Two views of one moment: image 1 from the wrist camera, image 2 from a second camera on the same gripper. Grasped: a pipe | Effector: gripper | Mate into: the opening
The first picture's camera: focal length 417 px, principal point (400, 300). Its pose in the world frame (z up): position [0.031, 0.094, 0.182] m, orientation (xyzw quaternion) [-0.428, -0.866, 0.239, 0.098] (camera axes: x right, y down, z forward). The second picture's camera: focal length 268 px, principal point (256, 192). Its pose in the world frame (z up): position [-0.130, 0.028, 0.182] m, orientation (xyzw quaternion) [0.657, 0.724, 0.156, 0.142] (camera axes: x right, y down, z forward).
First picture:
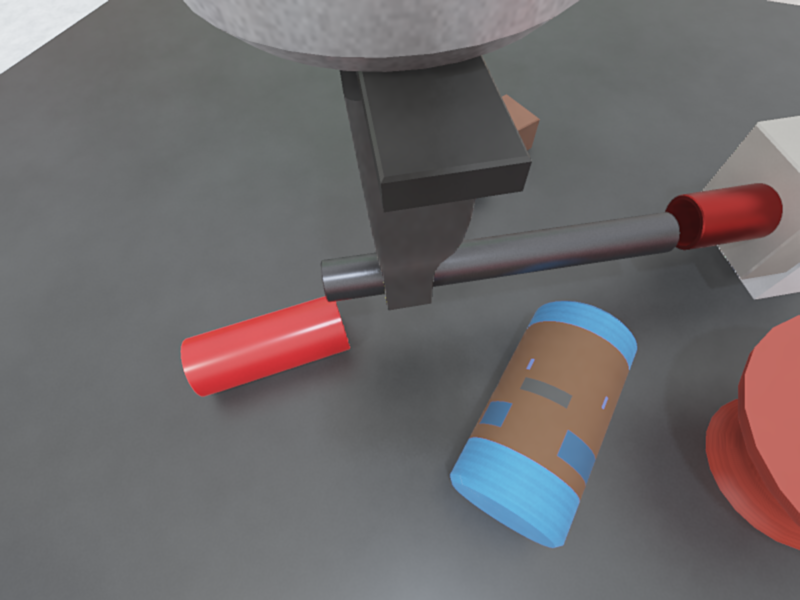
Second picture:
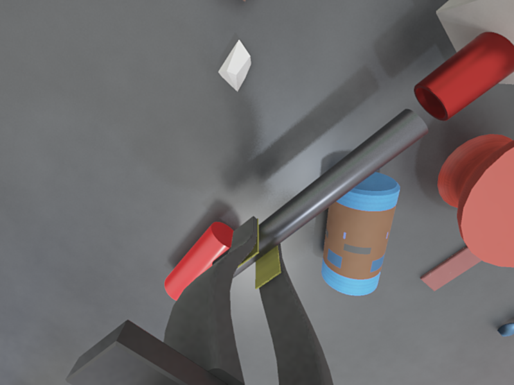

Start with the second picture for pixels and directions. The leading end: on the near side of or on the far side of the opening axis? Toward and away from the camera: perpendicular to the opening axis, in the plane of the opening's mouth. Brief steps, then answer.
The second picture: leading end at (415, 121), opening at (430, 103)
The first picture: leading end at (664, 232), opening at (682, 222)
Let g be the gap along the axis, d the offset away from the second picture's camera, and s the offset downward in the second picture
s ≈ 2.8 mm
In the second picture it looks 9.2 mm out along the axis: 0.94 g + 0.33 d = 9.2
In the first picture it looks 2.7 mm across the axis (down is positive): 0.87 d + 0.49 s = 2.7
Solving: g = 9.3 mm, d = 1.5 mm
So: Far side
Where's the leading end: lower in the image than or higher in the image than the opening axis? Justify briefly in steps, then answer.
Leading end at (415, 121), opening at (430, 103)
Gap along the axis ≈ 9.2 mm
Pushed straight in, it lands at (433, 108)
Its miss has a component of 5.8 px toward the bottom of the picture
Scale that way ≈ 2.1 px/mm
Offset = 5.8 / 2.1 = 2.8 mm
So: Lower
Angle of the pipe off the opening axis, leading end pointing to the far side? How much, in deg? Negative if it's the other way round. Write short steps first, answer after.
If it were straight, the pipe would be seen about 74° from end-on
It's seen about 73° from end-on
Its tail end leans 74 - 73 = 1° to the near side, so its leading end points to the far side
So: 1
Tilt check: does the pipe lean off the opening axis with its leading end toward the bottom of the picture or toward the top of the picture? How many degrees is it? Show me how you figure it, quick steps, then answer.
Leading end at (415, 121)
50 mm back along its center line: (333, 184)
If it were straight, that would be at (332, 183)
The difference has a component of 1.1 px toward the bottom of the picture
At about 1.86 px/mm, that's 1.1 / 1.86 = 0.6 mm
Its tail end leans asin(0.6 / 50) = 1° that way, so its leading end points toward the top of the picture
So: Up, 1°
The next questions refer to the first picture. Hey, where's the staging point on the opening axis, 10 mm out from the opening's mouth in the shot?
(658, 226)
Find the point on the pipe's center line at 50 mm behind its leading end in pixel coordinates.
(544, 249)
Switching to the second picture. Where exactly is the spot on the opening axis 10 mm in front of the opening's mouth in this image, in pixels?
(411, 117)
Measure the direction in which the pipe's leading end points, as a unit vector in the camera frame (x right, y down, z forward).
[0.74, -0.62, -0.25]
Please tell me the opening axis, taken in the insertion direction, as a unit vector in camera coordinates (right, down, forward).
[0.74, -0.61, -0.28]
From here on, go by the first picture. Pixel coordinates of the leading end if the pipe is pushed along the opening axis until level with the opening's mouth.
(685, 229)
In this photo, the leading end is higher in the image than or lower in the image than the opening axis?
Lower
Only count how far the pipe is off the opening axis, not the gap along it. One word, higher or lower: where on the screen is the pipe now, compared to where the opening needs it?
lower
